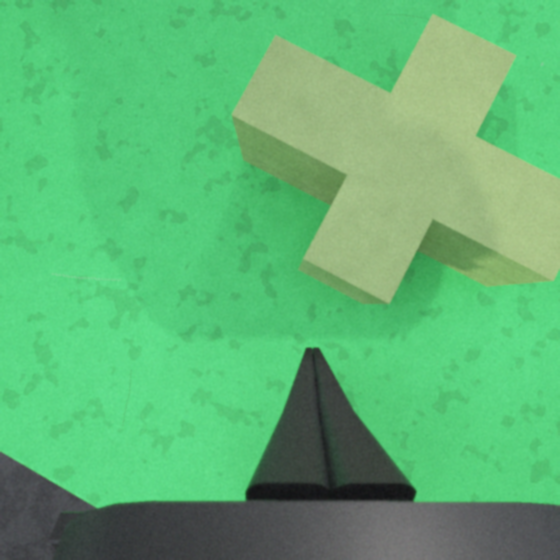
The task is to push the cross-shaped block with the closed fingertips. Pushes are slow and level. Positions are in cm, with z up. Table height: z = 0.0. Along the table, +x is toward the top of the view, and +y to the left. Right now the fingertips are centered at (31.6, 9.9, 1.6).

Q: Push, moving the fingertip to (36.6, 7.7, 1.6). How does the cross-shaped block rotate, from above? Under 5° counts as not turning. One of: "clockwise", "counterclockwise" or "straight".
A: straight

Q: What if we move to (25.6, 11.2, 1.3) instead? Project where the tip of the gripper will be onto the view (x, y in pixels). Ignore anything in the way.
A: (273, 542)
